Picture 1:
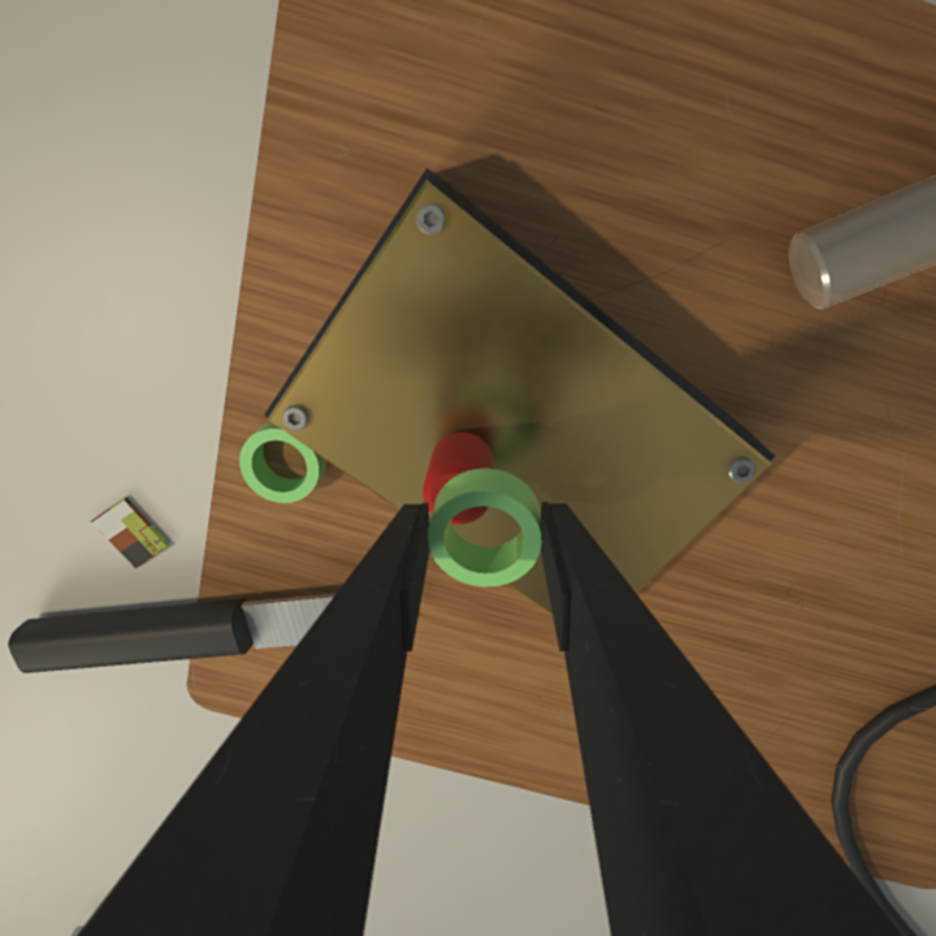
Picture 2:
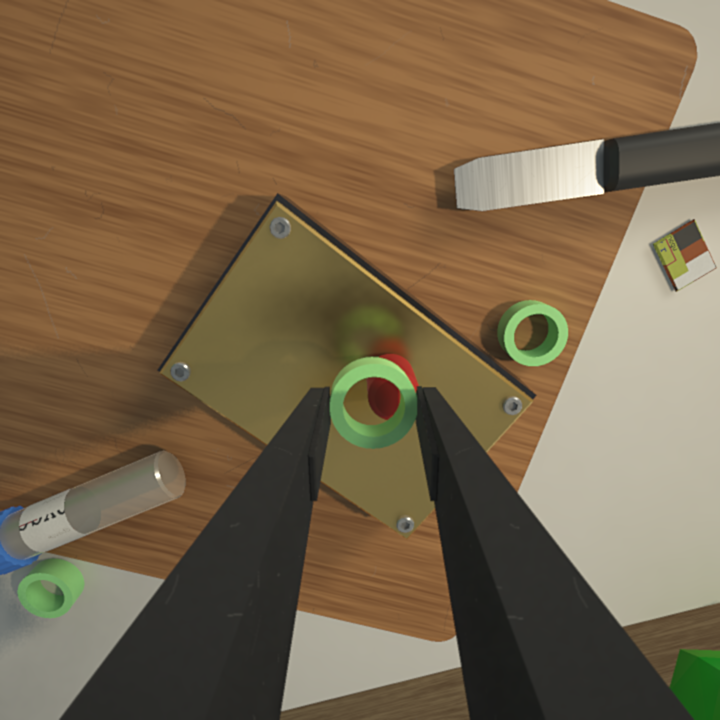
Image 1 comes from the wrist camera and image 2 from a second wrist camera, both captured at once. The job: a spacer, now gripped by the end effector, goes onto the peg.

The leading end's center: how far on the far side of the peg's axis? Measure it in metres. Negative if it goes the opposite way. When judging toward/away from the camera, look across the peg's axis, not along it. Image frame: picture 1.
0.0014
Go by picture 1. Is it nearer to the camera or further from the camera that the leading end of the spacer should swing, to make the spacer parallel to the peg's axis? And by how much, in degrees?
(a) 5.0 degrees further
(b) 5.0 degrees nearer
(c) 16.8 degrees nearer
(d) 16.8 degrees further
a
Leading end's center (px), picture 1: (486, 515)
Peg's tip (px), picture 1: (456, 497)
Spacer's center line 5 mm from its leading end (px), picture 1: (485, 528)
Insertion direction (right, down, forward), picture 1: [0.05, -0.39, 0.92]
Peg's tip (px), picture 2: (394, 398)
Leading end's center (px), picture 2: (371, 397)
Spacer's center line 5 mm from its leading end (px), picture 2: (372, 402)
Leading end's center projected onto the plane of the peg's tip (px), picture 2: (371, 391)
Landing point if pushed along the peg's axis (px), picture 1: (487, 506)
